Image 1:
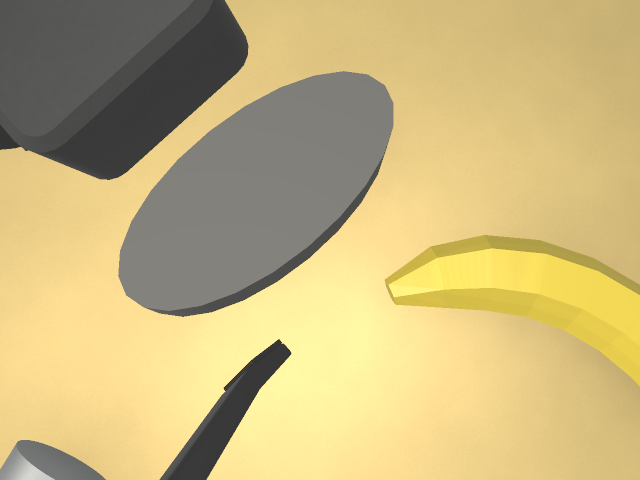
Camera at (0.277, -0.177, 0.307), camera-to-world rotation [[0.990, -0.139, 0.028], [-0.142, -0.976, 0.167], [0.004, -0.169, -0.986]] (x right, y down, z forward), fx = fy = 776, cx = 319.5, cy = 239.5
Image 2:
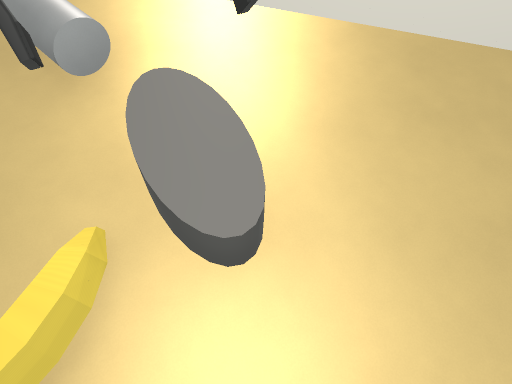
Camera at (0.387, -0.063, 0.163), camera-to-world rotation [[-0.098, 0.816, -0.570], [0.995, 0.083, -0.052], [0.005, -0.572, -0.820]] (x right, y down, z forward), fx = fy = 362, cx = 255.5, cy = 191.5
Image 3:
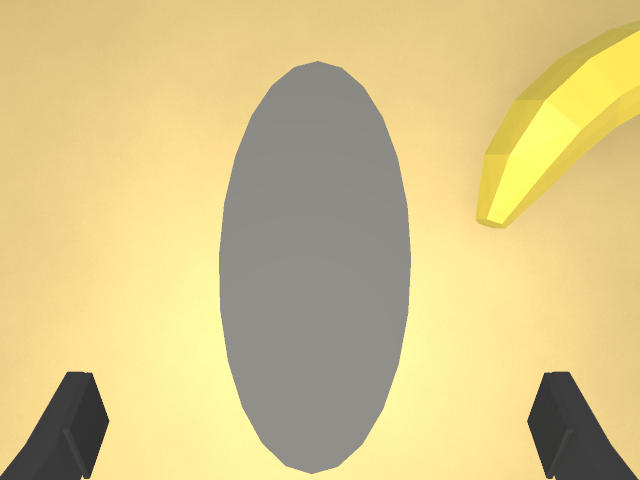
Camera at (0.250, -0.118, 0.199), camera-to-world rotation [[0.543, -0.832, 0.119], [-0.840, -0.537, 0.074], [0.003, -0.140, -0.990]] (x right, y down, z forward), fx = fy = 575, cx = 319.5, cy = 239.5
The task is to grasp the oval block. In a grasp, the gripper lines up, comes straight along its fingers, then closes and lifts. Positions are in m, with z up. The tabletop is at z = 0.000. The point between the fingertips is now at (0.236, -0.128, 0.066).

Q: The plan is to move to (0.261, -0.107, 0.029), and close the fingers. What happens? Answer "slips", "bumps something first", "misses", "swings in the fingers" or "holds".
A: holds

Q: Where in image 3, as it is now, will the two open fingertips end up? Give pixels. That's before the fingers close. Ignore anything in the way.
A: (144, 267) and (472, 267)

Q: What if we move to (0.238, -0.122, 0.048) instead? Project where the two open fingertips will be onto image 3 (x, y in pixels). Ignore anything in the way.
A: (114, 367) and (493, 367)

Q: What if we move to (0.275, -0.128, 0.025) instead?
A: (229, 266) and (549, 266)

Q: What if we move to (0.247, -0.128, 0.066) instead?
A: (132, 351) and (560, 351)
